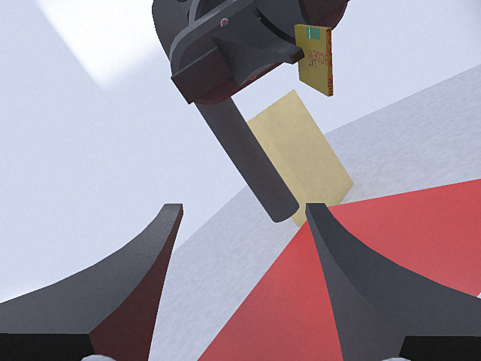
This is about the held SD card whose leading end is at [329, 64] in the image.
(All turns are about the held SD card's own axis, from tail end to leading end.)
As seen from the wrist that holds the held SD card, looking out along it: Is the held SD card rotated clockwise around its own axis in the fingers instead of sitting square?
no
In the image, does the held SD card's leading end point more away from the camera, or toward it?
toward
